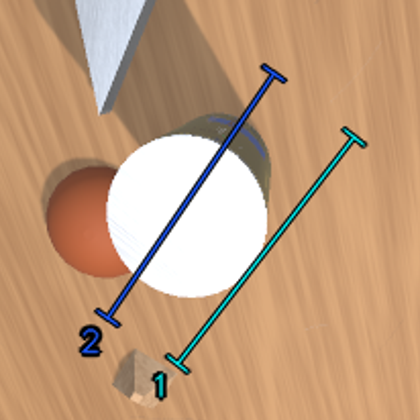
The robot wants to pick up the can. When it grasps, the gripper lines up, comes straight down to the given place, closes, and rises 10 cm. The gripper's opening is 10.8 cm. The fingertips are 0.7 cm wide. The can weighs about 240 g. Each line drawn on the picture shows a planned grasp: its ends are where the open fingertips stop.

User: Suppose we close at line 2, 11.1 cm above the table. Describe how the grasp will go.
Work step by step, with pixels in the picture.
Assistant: Open fingertips: (107, 318) and (273, 73)
Way in: clear.
The fingers overlap it by 2.3 cm from their tips.
Width at the pads: 5.2 cm
Once gripped, the pads press on it head-on.
Weight: about 240 g
Center of mass: (206, 189), 0.4 cm horizontally from the middle of where it's gripped
The pads can hold that.
Answer: It's held firmly, and lifts cleanly.
